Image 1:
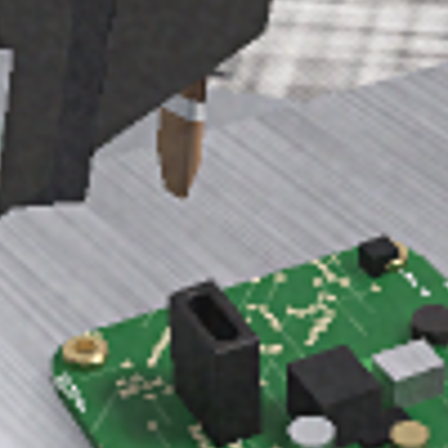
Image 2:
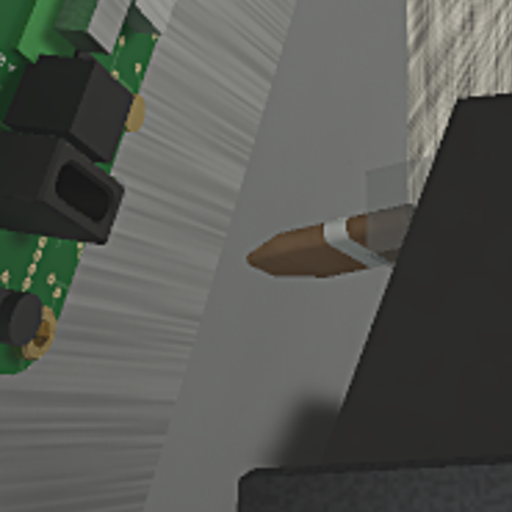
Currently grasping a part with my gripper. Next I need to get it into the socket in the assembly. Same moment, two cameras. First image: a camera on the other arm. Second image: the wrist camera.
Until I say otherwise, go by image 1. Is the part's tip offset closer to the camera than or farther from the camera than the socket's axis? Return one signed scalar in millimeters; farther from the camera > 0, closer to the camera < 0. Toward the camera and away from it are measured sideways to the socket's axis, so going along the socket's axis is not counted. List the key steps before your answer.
Image 1: leading end at x=175, y=193, socket at x=212, y=315
Image 2: leading end at x=261, y=265, socket at x=86, y=194
Let g be the gap along the axis, d the offset away from image 1's camera, and s the offset to the right in image 1
s ≈ -3.8 mm
In image 1 it looks 14.9 mm out along the axis: 0.8 g + 0.61 d + 0.01 s = 14.9
In image 2 it looks 17.0 mm out along the axis: 0.85 g - 0.41 d + 0.33 s = 17.0
Solving: g = 20.4 mm, d = -2.3 mm
Answer: -2.3

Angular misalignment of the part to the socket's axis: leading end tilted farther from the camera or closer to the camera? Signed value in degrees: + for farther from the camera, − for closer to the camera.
-20

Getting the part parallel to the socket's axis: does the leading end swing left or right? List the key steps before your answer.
Leading end at x=175, y=193
10 mm back along its center line: x=181, y=111
If it were straight, that would be at x=171, y=122
The difference has a component of 11.1 px right
At about 8.46 px/mm, that's 11.1 / 8.46 = 1.3 mm
Its tail end leans asin(1.3 / 10) = 7° that way, so its leading end points left
Answer: right
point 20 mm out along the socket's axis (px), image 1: x=206, y=185
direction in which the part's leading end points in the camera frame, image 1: [-0.10, 0.93, 0.35]
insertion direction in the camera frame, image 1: [0.01, 0.76, 0.66]
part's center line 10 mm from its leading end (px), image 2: x=351, y=245
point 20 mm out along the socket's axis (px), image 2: x=268, y=220
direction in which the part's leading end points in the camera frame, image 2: [-0.91, 0.25, 0.34]
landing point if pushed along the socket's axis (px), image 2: x=74, y=236
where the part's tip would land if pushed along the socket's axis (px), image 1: x=183, y=326

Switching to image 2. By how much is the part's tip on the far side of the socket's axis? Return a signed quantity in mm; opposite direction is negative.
-0.6
